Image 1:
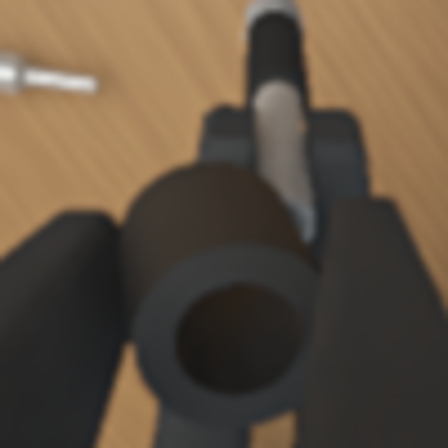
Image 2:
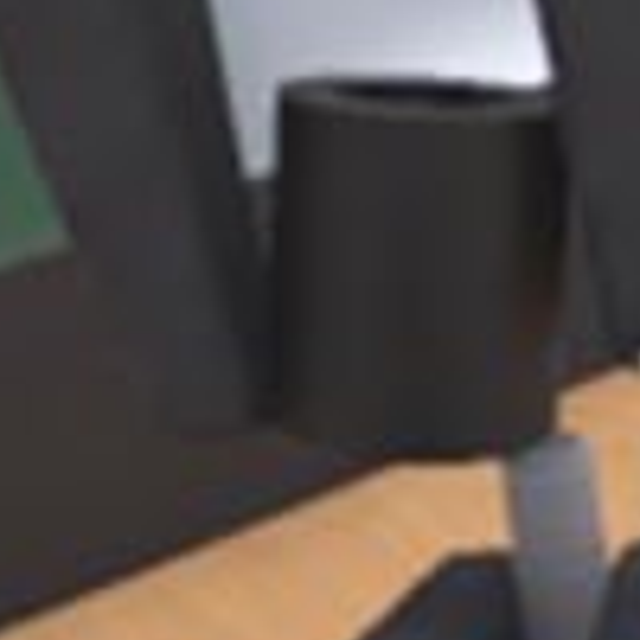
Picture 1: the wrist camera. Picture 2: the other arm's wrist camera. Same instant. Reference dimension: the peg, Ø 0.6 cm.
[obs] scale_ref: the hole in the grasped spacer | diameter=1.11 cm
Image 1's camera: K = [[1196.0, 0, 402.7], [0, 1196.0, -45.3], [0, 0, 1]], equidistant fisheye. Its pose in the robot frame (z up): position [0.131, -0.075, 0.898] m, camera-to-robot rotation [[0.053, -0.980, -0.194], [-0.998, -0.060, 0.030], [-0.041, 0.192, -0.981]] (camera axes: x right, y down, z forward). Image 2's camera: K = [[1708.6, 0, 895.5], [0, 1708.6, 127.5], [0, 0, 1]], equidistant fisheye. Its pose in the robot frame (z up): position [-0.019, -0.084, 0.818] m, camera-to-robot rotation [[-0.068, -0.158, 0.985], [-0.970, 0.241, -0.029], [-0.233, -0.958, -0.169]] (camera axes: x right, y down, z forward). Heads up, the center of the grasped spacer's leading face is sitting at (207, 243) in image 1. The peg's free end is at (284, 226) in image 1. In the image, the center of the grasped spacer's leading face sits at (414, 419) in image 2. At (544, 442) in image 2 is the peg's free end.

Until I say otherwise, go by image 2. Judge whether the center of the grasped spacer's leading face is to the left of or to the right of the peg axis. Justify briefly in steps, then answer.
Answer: Leading end at (414, 419), peg at (544, 442)
Gap along the axis ≈ 2.4 mm
Pushed straight on, it lands at (420, 455)
Its miss has a component of 125.1 px to the left
Scale that way ≈ 16.03 px/mm
Offset = 125.1 / 16.03 = 7.8 mm
Final answer: left
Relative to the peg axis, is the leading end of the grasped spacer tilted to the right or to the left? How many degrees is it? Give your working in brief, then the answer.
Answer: Leading end at (414, 419)
20 mm back along its center line: (425, 96)
If it were straight, that would be at (369, 97)
The difference has a component of 55.3 px to the right
At about 16.7 px/mm, that's 55.3 / 16.7 = 3.3 mm
Its tail end leans asin(3.3 / 20) = 9° that way, so its leading end points to the left
Final answer: 9° left
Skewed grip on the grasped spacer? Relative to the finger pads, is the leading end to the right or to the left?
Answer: left
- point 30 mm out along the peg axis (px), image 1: (294, 382)
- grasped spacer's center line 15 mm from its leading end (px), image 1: (229, 312)
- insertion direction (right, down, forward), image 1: [-0.12, -0.20, 0.97]
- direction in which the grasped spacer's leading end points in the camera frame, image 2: [-0.09, 0.99, 0.14]
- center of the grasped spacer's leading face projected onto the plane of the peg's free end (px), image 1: (207, 233)
